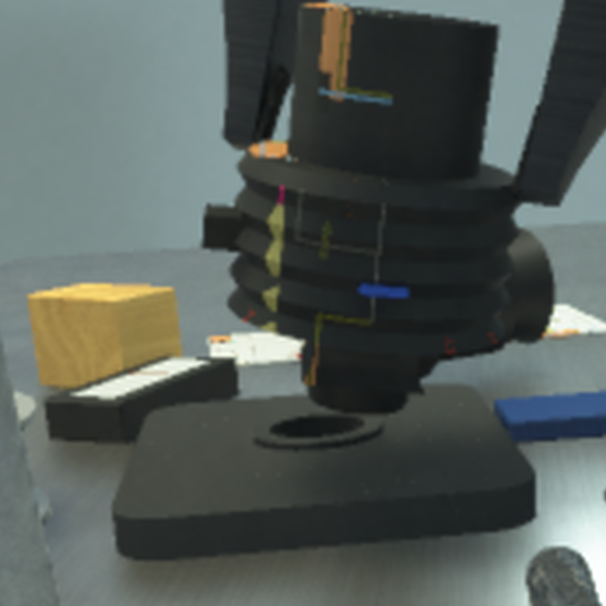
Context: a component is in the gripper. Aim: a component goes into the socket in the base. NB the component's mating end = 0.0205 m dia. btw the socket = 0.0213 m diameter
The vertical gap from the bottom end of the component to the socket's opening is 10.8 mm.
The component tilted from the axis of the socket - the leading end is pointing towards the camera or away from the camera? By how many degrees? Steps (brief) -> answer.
If it were straight, the component would be seen about 78° from end-on
It's seen about 72° from end-on
Its top leans 78 - 72 = 6° towards the camera, so its leading end points away from the camera
So: Away, 6 degrees
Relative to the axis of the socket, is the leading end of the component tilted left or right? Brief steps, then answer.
Leading end at (356, 399)
50 mm back along its center line: (385, 144)
If it were straight, that would be at (338, 141)
The difference has a component of 45.6 px right
At about 5.31 px/mm, that's 45.6 / 5.31 = 8.6 mm
Its top leans asin(8.6 / 50) = 10° that way, so its leading end points left
So: Left
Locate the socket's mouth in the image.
(316, 425)
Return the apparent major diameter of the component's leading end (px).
96 px
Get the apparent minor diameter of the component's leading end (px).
29 px
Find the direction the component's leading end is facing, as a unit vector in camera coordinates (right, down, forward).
[-0.11, 0.91, 0.40]
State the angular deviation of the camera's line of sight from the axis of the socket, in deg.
77 degrees
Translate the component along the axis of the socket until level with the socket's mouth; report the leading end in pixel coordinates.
(360, 450)
